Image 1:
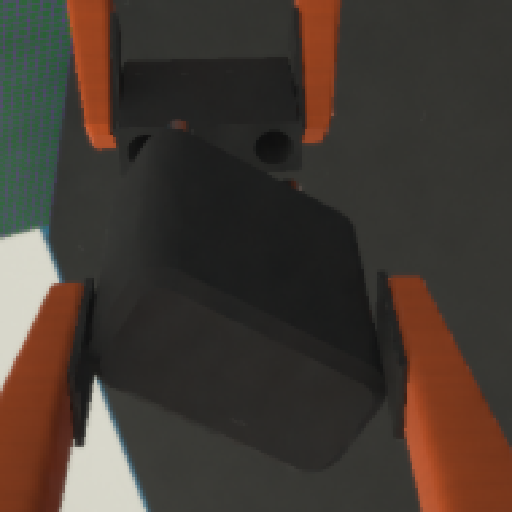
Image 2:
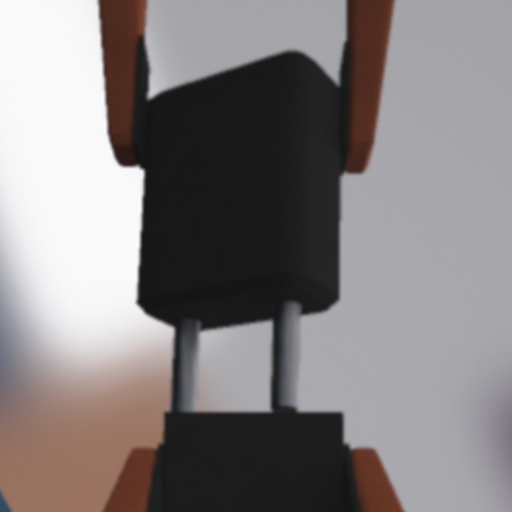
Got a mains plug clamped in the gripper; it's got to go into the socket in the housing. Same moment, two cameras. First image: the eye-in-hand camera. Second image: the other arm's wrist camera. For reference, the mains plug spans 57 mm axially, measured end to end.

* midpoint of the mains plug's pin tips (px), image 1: [233, 161]
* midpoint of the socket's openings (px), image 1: [210, 149]
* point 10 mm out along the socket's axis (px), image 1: [212, 182]
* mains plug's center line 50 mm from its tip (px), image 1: [237, 349]
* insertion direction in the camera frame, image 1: [-0.05, -0.52, 0.85]
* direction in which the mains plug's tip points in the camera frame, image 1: [-0.02, -0.47, 0.88]
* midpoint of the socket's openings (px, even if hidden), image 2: [253, 418]
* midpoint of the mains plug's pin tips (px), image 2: [231, 417]
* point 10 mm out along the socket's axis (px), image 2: [253, 357]
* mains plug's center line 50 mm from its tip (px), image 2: [242, 127]
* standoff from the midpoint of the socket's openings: 0.7 mm
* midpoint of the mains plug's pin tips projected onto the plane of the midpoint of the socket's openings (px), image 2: [231, 421]
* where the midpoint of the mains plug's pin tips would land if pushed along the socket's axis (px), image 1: [233, 159]
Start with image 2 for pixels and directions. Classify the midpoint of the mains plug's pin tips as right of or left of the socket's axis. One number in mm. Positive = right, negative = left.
-3.4
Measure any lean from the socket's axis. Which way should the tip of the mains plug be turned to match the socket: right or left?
Right
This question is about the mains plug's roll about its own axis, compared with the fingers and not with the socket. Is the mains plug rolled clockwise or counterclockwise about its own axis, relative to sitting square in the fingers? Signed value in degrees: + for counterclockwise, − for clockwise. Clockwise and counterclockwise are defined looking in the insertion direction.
-31.5
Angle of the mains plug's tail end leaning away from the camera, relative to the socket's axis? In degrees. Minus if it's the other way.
-3.3
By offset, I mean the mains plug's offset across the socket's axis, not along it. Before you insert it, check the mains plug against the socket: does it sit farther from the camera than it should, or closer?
Farther
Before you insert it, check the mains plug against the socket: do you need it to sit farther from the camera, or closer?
Closer
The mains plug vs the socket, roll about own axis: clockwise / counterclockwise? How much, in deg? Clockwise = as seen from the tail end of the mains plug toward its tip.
clockwise, 31.4°
